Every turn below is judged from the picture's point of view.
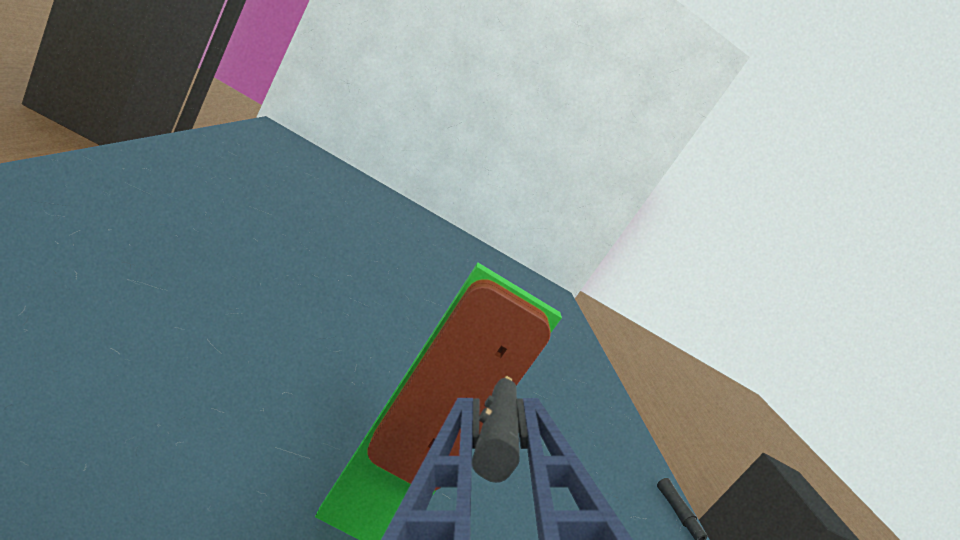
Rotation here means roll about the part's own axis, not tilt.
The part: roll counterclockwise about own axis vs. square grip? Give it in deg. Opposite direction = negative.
-32.0
